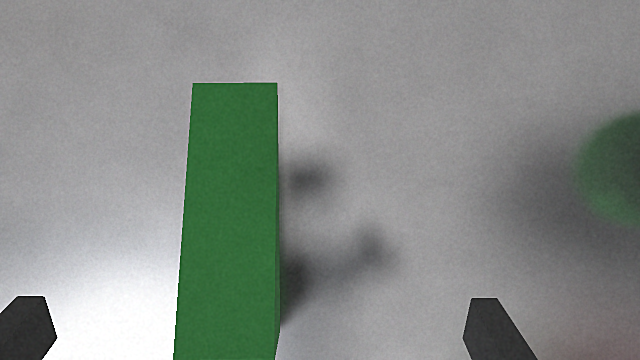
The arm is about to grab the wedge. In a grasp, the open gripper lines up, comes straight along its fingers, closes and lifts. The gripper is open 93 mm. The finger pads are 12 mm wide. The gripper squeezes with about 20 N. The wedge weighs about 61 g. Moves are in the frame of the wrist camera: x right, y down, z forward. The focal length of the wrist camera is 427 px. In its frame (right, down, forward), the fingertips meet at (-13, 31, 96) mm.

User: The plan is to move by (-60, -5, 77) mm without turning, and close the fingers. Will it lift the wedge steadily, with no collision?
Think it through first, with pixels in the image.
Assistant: Open fingertips: (22, 243) and (254, 245)
Their height above the table: 9 mm
Way in: a finger hits the wedge at (262, 293).
Answer: No
